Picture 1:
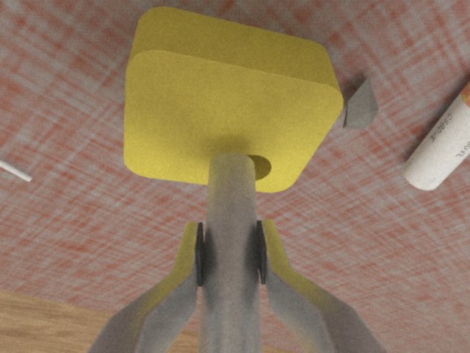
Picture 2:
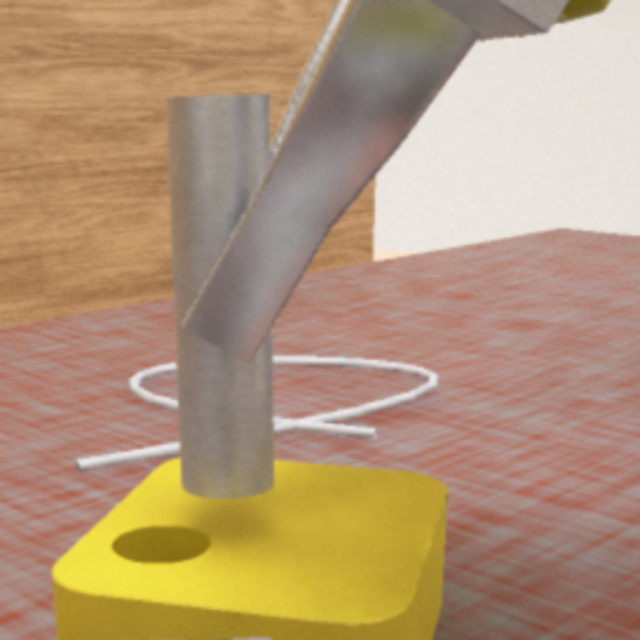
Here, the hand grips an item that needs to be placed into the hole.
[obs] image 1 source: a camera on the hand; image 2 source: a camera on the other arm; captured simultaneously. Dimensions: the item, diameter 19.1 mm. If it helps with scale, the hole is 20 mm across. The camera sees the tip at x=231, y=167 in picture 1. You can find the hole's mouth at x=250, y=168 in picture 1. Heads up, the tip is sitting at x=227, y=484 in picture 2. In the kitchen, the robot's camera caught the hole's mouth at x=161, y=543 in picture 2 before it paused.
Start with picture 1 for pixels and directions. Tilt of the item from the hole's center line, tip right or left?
Right
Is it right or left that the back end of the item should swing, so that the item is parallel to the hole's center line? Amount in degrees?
2° right
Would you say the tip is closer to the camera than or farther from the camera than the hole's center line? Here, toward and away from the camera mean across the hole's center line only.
Closer
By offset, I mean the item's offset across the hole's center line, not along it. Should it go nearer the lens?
No
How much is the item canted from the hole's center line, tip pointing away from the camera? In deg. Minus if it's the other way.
-1
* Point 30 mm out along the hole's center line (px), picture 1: x=254, y=225
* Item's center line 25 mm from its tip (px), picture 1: x=231, y=220
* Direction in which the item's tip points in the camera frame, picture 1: [0.00, -0.80, 0.60]
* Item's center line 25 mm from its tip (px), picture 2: x=224, y=362
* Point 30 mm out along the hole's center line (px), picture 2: x=156, y=398
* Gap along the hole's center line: 10 mm
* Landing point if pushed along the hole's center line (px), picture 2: x=228, y=527
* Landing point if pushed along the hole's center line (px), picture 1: x=231, y=150
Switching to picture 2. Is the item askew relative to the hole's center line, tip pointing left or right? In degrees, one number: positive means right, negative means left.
+1
